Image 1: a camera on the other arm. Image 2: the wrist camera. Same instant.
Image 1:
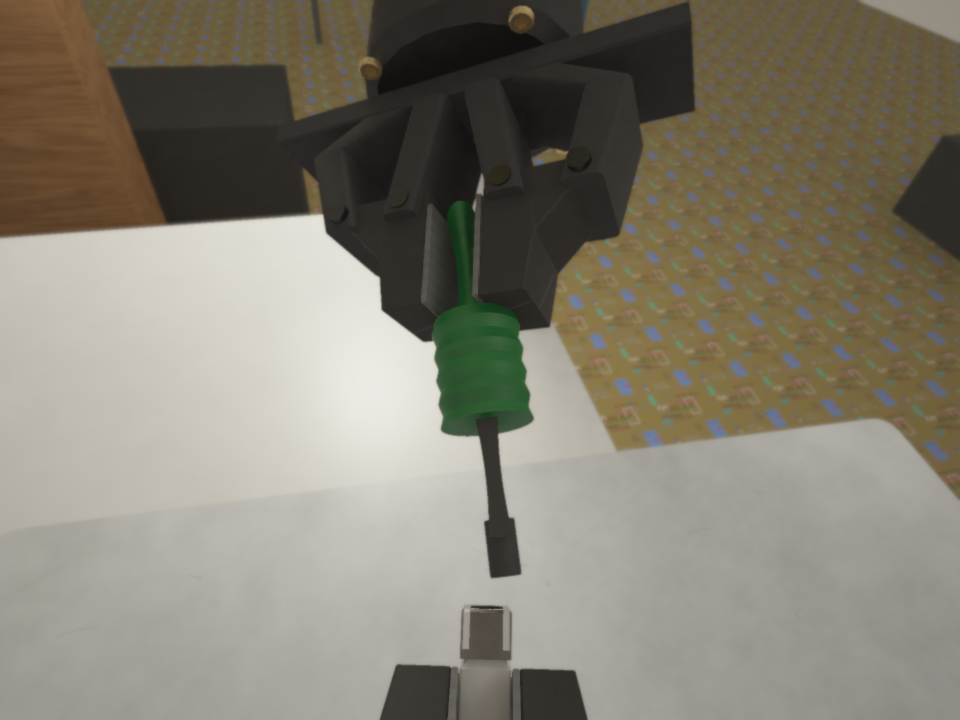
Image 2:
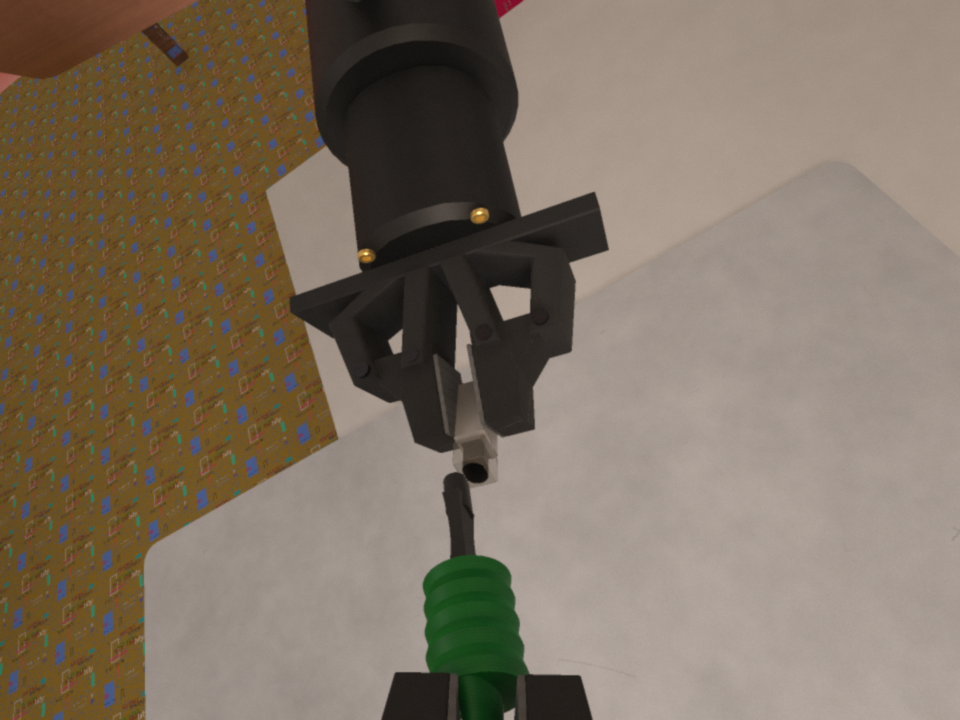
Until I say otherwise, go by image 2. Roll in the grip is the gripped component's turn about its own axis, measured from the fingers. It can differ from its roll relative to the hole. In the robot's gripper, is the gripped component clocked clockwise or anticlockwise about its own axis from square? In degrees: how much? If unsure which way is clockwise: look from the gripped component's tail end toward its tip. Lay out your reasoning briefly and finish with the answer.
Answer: Across its tip, its midline runs from (445, 486) to (466, 479)
Square in the fingers, that would run from (444, 483) to (467, 481)
So it's rolled about 19° anticlockwise
Final answer: 19° anticlockwise
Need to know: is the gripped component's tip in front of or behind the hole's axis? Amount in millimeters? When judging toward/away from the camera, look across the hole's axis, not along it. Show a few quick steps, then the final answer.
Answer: Image 2: tip at (456, 482), hole at (475, 473)
Image 1: tip at (506, 576), hole at (486, 607)
Let g be the gap along the axis, d the offset away from image 2's camera, and s the offset to the right in image 2
s ≈ -4.6 mm
In image 2 it looks 2.3 mm out along the axis: 0.76 g + 0.65 d + 0.01 s = 2.3
In image 1 it looks 5.0 mm out along the axis: 1.0 g + 0.07 d + 0.03 s = 5.0
Solving: g = 5.3 mm, d = -2.6 mm
Final answer: 2.6 mm in front
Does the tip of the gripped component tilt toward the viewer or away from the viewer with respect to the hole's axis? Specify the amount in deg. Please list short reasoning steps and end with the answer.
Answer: If it were straight, the gripped component would be seen about 50° from end-on
It's seen about 48° from end-on
Its tail end leans 50 - 48 = 2° toward the viewer, so its tip points away from the viewer
Final answer: 2° away
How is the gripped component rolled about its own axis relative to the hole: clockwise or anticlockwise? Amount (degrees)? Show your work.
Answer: Across its tip, its midline runs from (445, 486) to (466, 479)
Matched to the hole, that would run from (445, 486) to (466, 478)
So it's rolled about 2° clockwise
Final answer: 2° clockwise
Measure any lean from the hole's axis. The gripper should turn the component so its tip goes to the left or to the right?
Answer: So the tip goes to the right.
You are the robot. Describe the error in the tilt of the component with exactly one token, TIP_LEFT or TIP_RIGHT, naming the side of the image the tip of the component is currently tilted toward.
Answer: TIP_LEFT
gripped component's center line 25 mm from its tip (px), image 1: (488, 435)
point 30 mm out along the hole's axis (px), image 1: (490, 439)
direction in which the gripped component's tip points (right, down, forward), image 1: [0.12, 0.93, -0.34]
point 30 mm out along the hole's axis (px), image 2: (471, 584)
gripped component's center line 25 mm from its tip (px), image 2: (466, 574)
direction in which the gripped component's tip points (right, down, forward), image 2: [-0.12, -0.58, 0.81]
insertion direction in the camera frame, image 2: [0.02, -0.61, 0.79]
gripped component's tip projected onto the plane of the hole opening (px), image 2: (457, 465)
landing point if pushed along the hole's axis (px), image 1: (505, 609)
